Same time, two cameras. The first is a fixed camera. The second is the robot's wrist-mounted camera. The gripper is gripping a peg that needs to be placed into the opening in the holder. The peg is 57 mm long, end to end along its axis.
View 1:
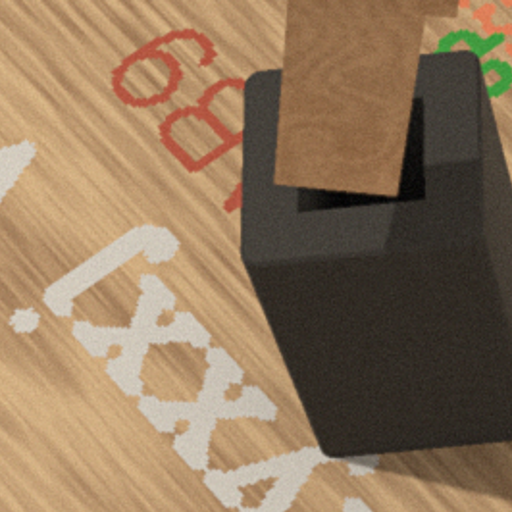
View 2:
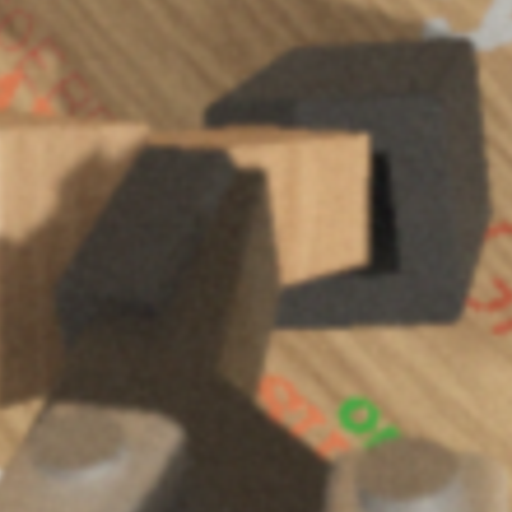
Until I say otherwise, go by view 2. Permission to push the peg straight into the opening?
Not yet. Swing the peg's tail end 15 degrees to the right and 9 degrees toward the bottom of the picture, pivoting on its tip. Roll it 4 degrees anticlockwise, as seen from its tail end. Shift the peg 5.0 mm toward the bottom of the picture. Then push it straight in.
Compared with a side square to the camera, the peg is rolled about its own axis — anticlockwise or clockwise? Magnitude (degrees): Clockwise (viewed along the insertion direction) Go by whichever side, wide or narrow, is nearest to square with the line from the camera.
13 degrees clockwise
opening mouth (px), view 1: (361, 154)
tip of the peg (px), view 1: (339, 135)
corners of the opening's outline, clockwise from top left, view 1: (298, 109), (423, 96), (425, 200), (297, 212)
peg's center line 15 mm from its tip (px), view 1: (347, 63)
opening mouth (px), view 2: (331, 216)
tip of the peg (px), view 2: (308, 193)
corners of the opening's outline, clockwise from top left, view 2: (261, 157), (388, 151), (402, 274), (275, 278)
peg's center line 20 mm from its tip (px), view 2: (198, 211)
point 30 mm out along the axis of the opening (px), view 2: (264, 310)
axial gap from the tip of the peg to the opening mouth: 10.0 mm
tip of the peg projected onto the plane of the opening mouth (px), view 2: (328, 169)
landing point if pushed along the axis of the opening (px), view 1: (359, 193)
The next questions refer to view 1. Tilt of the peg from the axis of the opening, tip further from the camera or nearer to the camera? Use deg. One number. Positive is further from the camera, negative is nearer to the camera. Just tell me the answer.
14
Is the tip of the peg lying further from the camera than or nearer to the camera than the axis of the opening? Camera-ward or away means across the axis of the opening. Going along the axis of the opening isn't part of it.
nearer
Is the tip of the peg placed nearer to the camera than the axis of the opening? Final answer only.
yes
